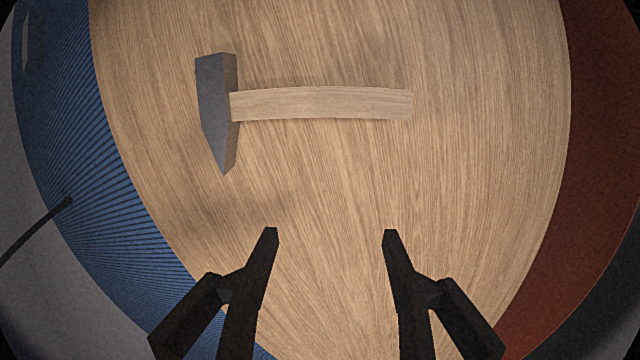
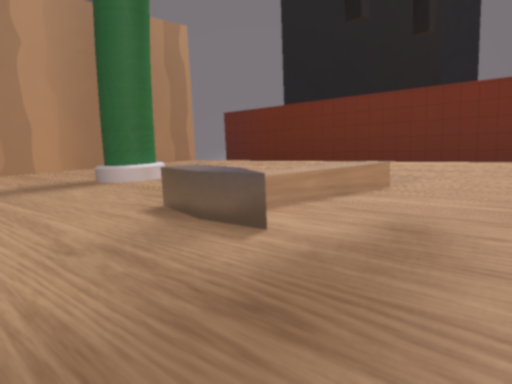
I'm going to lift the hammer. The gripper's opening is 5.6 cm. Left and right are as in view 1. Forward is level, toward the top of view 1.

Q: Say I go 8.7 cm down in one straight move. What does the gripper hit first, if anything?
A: Nothing
